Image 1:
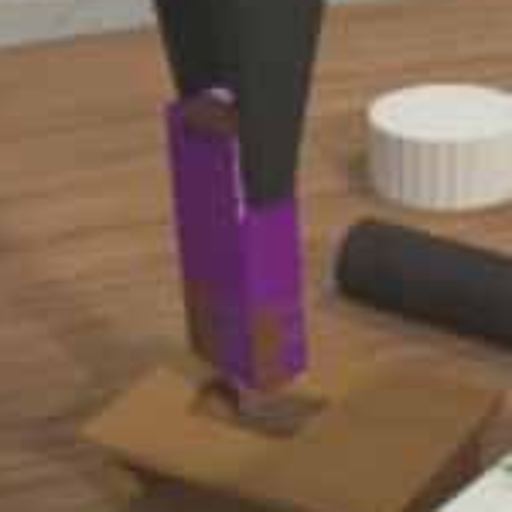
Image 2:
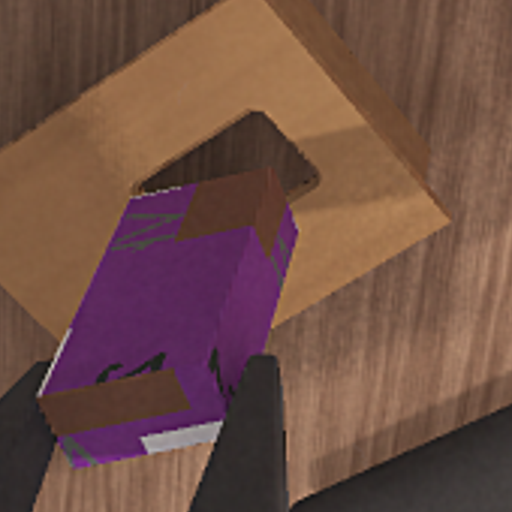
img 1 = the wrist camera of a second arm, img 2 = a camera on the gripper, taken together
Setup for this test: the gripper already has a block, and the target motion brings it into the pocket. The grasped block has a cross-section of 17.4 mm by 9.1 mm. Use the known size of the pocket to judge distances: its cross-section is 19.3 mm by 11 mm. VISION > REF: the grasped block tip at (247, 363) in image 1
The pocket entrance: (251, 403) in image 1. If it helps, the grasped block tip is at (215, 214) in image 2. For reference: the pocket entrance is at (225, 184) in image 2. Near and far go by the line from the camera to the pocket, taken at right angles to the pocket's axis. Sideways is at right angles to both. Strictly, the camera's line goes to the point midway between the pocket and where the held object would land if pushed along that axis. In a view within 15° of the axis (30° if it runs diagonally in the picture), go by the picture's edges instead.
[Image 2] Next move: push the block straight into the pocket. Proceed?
No. Turn the block 20 deg counterclockwise, as seen from its rear end. Then guide it straight in.

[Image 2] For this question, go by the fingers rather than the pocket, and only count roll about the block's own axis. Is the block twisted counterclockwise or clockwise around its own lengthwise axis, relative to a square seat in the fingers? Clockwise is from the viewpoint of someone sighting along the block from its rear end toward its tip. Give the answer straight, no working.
Counterclockwise

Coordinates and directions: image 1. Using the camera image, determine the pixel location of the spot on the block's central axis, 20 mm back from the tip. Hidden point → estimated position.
(236, 237)

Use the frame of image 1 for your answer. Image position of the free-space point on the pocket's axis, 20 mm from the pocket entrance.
(240, 282)

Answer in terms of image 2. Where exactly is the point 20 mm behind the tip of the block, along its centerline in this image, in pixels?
(178, 311)

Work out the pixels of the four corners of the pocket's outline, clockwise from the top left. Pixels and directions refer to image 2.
(132, 190), (258, 109), (319, 178), (194, 256)

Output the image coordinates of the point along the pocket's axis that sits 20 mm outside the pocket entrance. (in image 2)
(190, 275)

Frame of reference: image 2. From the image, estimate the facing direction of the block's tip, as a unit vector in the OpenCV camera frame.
[-0.01, -0.53, 0.85]

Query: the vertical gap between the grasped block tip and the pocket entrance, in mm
6.8 mm

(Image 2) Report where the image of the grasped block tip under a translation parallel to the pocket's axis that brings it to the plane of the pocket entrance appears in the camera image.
(226, 185)

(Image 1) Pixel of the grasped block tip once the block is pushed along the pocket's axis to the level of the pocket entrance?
(251, 403)
